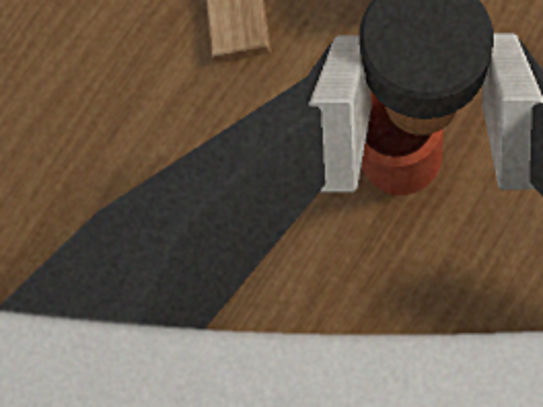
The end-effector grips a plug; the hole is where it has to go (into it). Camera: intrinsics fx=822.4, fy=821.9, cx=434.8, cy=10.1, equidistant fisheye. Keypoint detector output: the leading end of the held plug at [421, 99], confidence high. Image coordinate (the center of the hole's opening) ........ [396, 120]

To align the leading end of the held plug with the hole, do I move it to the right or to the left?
Left

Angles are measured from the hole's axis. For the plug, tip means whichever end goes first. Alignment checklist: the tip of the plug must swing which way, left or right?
right

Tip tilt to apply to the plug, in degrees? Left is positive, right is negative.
-2°

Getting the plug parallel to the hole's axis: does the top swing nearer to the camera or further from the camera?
Nearer

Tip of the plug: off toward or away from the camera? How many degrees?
Toward, 2°
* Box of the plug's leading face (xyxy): [384, 65, 458, 134]
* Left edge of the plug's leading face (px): [384, 102]
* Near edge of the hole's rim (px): [399, 156]
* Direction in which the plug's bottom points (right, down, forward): [-0.04, 0.44, 0.90]
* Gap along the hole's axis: 17.1 mm
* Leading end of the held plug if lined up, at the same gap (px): [393, 99]
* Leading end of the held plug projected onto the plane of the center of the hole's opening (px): [422, 119]
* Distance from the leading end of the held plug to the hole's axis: 6.6 mm
